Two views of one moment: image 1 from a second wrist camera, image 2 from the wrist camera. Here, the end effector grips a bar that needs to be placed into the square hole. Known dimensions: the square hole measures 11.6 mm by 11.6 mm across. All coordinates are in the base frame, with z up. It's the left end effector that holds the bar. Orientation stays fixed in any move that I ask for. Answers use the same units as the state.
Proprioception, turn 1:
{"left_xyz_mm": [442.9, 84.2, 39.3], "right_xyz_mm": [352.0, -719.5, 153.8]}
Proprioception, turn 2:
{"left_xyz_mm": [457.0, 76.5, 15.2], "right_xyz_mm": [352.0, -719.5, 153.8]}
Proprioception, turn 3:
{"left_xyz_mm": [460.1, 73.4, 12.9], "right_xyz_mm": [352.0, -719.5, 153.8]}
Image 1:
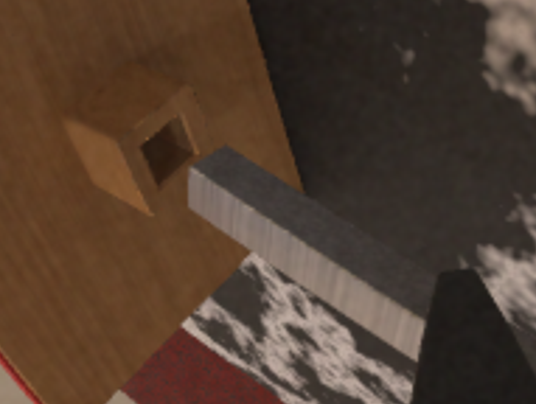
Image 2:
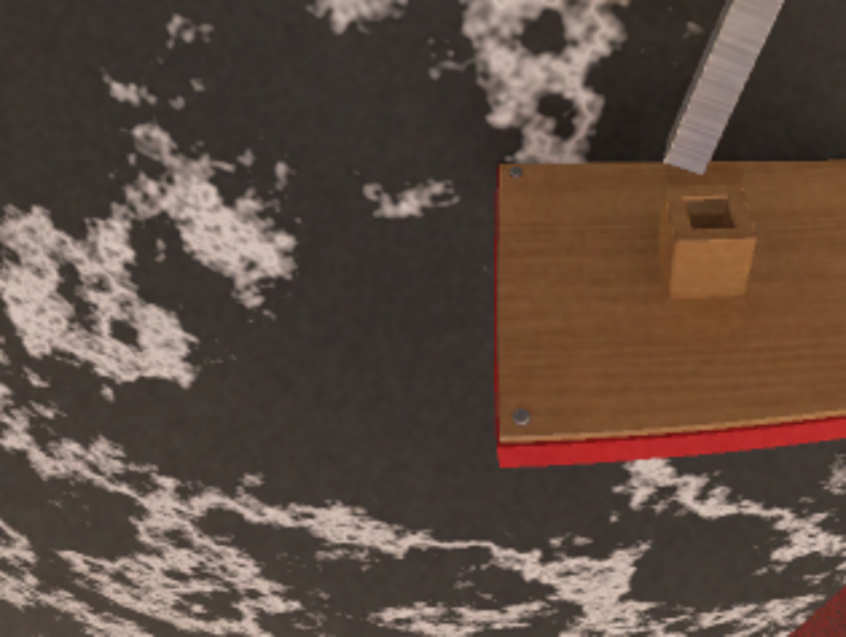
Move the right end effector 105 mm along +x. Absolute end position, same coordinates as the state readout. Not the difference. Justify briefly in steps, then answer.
Now at [352.0, -719.5, 153.8]
Move by [105.0, 0.0, 0.0]
x: 352.0 + 105.0 = 457.0
y: -719.5 + 0.0 = -719.5
z: 153.8 + 0.0 = 153.8
Answer: [457.0, -719.5, 153.8]
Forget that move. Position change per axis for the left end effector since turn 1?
[17.2, -10.8, -26.4]
